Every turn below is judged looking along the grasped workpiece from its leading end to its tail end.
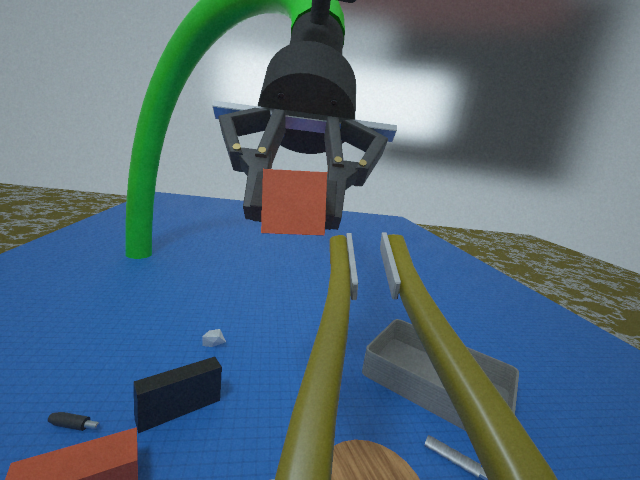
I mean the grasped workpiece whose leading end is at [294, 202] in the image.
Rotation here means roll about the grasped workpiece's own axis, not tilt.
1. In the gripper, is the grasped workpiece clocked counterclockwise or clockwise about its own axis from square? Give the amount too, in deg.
Counterclockwise, 4°
